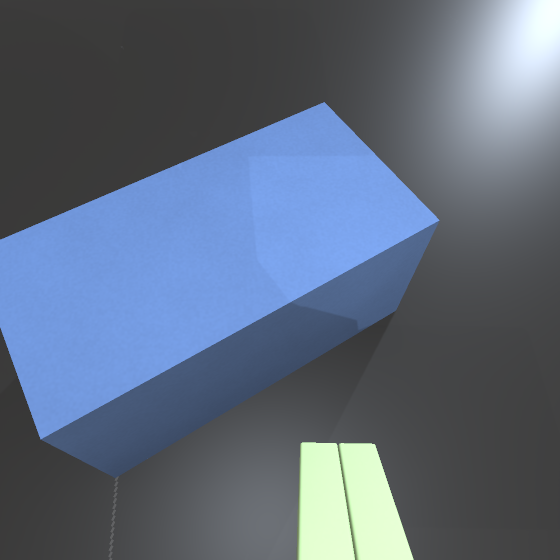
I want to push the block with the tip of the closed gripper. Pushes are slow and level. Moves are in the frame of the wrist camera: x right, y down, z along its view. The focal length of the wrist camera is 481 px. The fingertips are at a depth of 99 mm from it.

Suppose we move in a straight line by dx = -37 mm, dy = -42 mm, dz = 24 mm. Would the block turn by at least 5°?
Yes.
